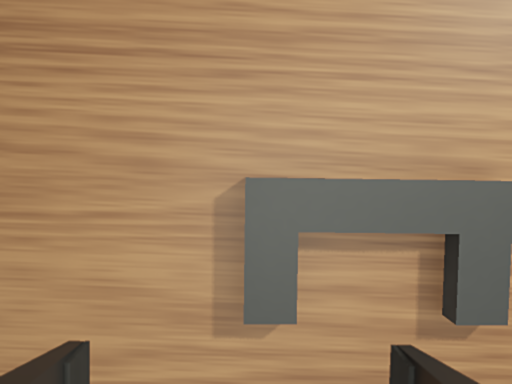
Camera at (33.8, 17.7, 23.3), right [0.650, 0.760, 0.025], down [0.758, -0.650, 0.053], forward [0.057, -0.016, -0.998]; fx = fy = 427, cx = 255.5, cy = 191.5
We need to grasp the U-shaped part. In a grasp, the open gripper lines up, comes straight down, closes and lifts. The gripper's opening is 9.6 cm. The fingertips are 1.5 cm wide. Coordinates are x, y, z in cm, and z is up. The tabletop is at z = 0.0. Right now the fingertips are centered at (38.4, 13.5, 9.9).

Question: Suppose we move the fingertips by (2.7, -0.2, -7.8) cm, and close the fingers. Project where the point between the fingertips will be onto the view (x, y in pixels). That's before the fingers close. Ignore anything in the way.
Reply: (274, 334)

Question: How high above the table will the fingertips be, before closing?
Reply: 2.1 cm

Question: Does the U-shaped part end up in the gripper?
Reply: No.

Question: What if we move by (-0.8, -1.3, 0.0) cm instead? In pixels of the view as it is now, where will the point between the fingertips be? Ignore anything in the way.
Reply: (194, 373)

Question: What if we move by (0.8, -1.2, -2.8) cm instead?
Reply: (230, 366)
